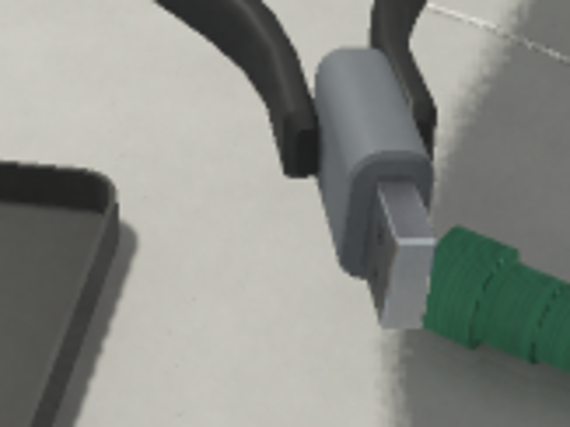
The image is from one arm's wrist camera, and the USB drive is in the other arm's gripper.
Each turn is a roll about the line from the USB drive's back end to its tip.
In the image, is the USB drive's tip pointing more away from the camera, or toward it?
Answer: toward
